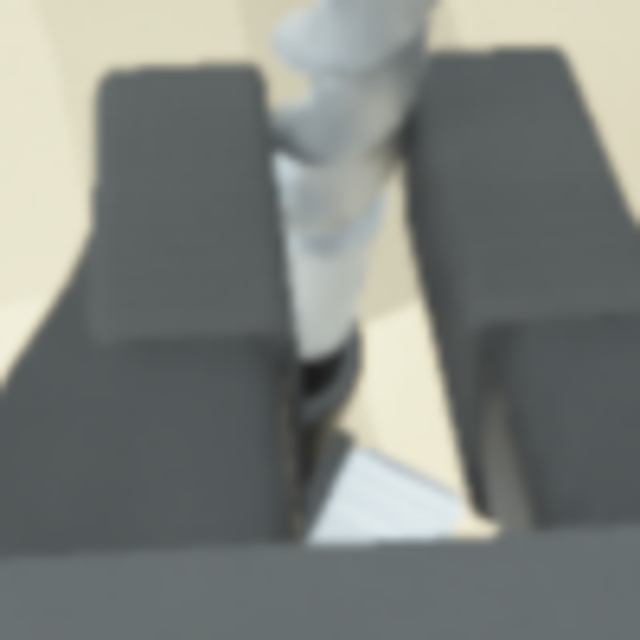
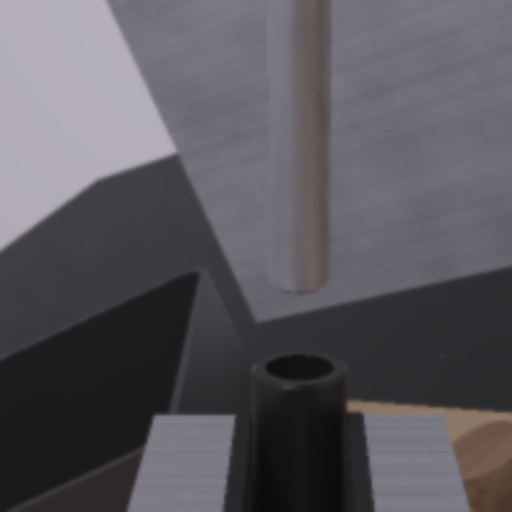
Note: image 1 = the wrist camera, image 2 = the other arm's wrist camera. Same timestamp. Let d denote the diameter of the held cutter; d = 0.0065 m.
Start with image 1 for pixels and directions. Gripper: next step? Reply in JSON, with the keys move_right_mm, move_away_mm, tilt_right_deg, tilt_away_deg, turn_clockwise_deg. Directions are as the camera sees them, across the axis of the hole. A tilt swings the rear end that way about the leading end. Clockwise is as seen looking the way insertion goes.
{"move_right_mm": 0.0, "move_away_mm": -0.1, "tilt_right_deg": 1, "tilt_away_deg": 9, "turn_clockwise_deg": 0}
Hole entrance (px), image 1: (292, 348)
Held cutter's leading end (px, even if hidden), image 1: (304, 307)
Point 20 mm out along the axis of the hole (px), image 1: (323, 252)
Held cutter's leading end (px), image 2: (299, 282)
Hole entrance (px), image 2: (299, 367)
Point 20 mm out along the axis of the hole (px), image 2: (299, 175)
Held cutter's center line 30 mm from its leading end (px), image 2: (299, 5)
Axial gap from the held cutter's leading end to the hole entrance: 0.009 m
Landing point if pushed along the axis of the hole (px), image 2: (299, 366)
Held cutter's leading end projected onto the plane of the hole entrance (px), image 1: (292, 347)
